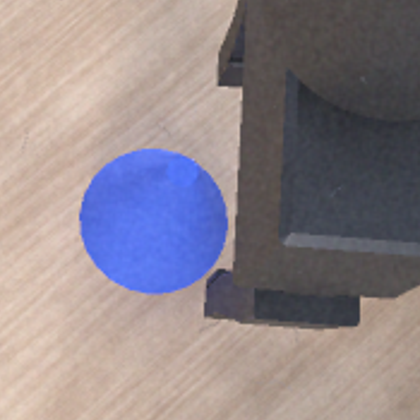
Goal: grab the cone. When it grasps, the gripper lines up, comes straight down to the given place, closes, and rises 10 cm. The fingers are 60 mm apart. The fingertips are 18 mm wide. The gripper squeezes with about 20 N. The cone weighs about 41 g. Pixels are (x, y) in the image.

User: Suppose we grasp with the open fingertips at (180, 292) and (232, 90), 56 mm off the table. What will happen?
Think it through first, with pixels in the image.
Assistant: Way in: clear.
The fingers overlap it by 8 mm from their tips.
Width at the pads: 12 mm
Once gripped, the pads press on it about 15° from head-on.
Weight: about 41 g
Center of mass: (161, 207), 3 mm horizontally from the middle of where it's gripped
The pads can hold that.
Answer: It's held firmly, and lifts cleanly.
